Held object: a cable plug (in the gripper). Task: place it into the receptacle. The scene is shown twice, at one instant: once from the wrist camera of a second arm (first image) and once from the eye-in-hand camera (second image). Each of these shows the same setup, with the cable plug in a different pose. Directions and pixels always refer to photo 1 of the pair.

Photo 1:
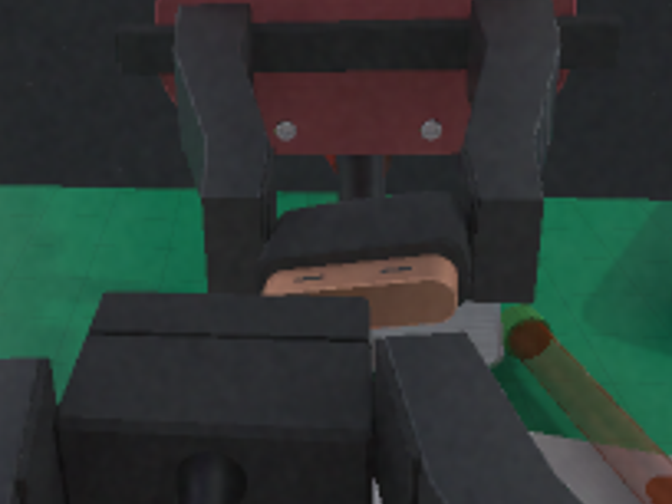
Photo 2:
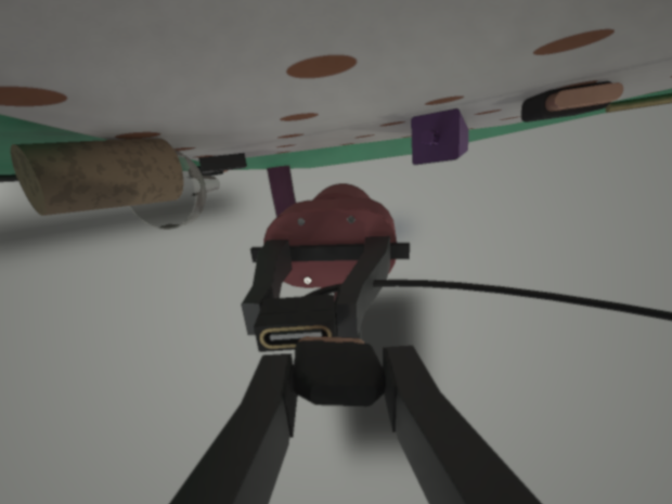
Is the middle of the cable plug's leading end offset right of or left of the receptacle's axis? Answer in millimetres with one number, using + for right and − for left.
14
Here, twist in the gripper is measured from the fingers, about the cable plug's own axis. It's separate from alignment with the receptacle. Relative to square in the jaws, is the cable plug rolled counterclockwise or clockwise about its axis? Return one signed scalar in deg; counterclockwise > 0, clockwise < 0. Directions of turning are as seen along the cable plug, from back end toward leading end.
-10
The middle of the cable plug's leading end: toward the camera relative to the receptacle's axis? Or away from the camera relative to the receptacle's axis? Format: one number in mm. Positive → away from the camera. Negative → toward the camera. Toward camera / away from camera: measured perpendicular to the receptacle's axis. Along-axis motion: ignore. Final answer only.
-1
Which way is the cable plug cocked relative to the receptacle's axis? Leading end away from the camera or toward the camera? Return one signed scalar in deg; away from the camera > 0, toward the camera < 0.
-8
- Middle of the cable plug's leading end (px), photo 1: [353, 308]
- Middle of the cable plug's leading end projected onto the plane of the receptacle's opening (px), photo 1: [354, 338]
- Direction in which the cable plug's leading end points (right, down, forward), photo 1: [-0.25, 0.30, -0.92]
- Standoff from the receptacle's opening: 6 mm

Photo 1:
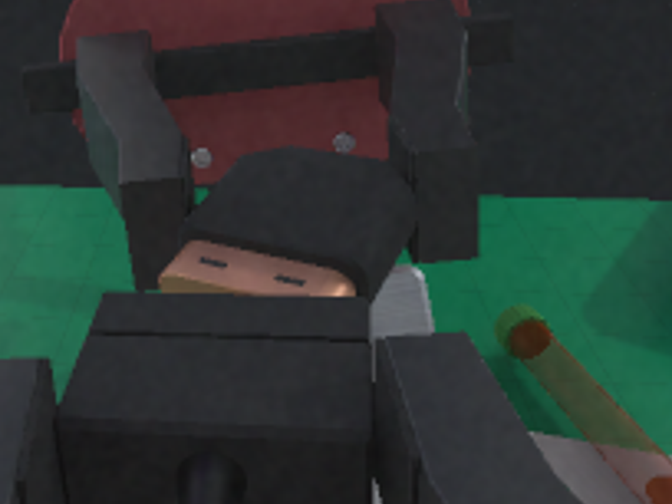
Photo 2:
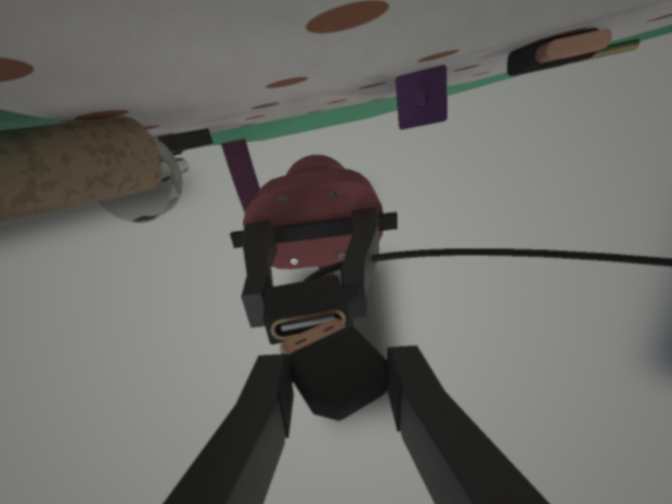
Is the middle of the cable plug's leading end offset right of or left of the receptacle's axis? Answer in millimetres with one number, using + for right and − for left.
0
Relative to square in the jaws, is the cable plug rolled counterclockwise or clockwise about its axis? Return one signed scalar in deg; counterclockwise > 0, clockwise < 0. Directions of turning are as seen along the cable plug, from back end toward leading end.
-3
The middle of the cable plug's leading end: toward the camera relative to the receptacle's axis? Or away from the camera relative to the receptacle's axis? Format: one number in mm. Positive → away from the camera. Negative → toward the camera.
0
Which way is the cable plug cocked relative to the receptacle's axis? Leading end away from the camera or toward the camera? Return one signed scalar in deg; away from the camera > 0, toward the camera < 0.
14
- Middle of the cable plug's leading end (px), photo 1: [241, 307]
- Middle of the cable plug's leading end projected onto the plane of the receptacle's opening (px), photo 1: [236, 336]
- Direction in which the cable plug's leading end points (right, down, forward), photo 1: [-0.50, 0.54, -0.68]
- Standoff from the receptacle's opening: 6 mm

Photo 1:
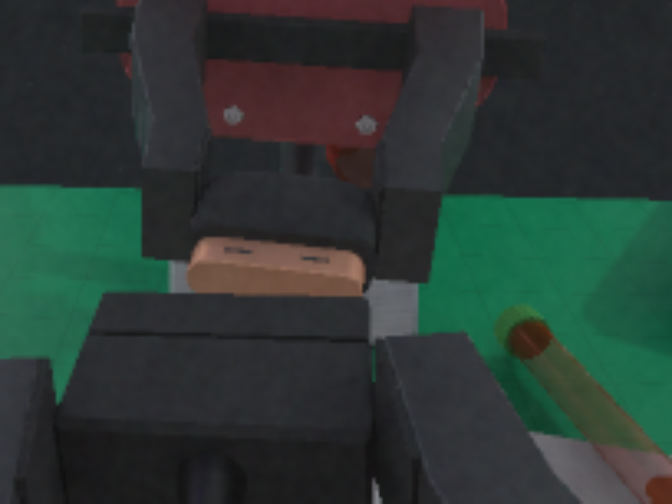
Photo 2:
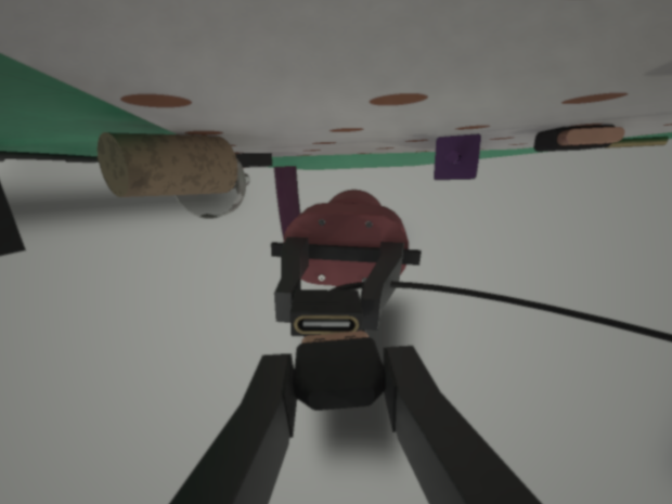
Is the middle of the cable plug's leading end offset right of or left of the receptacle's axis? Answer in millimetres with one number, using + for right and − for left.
4
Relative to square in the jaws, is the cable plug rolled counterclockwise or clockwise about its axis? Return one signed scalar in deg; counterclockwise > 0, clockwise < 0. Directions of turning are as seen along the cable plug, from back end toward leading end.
0
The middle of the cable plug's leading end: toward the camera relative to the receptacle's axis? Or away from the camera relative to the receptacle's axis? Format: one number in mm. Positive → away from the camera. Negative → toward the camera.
5
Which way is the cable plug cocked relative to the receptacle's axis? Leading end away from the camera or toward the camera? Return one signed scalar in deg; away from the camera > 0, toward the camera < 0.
-2
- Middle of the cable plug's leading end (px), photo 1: [272, 286]
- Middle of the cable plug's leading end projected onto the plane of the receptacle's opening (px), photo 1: [262, 376]
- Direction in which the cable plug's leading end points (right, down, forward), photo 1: [-0.18, 0.39, -0.90]
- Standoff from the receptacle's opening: 20 mm

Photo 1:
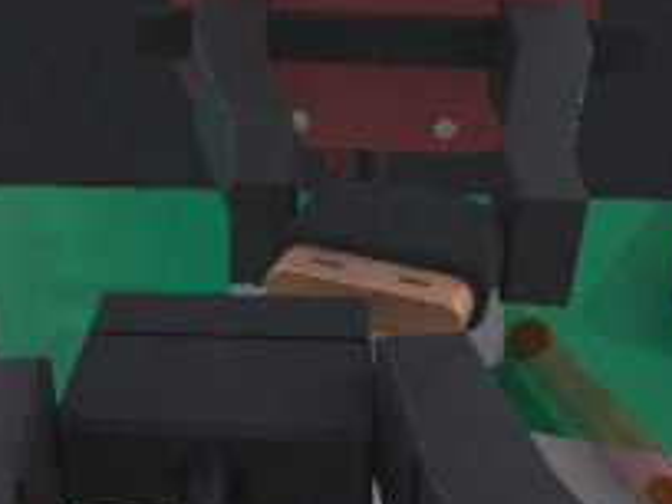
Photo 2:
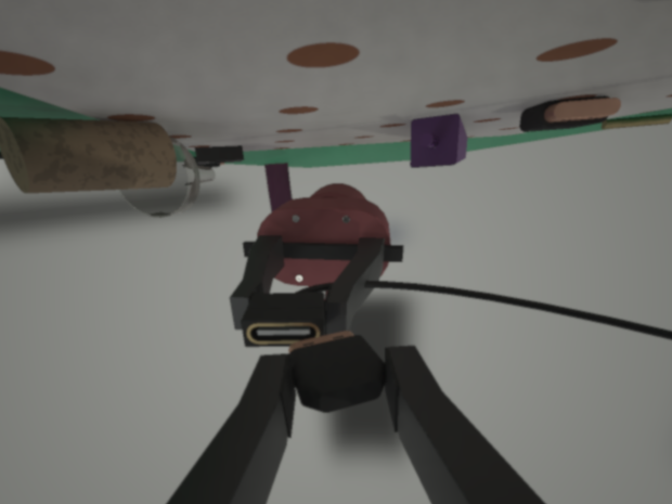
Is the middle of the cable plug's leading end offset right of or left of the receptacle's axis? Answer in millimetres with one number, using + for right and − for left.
15
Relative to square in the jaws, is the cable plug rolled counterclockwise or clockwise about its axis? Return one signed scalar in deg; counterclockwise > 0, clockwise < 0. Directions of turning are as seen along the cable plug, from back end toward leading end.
1
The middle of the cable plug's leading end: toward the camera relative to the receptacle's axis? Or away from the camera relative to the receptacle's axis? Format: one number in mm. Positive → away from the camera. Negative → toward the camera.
-2
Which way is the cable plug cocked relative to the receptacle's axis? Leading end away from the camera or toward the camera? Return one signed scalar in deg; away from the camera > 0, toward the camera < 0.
-4
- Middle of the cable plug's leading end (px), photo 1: [359, 307]
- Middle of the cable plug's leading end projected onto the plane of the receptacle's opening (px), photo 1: [360, 334]
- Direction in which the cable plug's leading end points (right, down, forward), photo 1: [-0.42, 0.34, -0.84]
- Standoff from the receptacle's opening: 6 mm
